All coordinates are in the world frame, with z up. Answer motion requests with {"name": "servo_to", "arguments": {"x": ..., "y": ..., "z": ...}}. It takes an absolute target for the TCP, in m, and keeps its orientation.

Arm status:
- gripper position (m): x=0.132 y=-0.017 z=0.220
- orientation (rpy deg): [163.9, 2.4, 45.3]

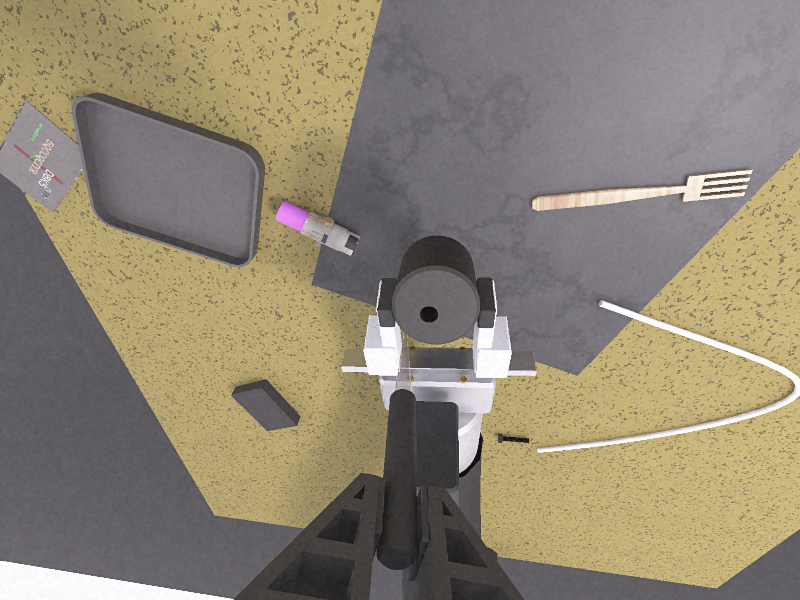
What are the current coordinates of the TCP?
x=0.132 y=-0.017 z=0.220
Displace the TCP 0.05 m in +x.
{"name": "servo_to", "arguments": {"x": 0.182, "y": -0.017, "z": 0.220}}
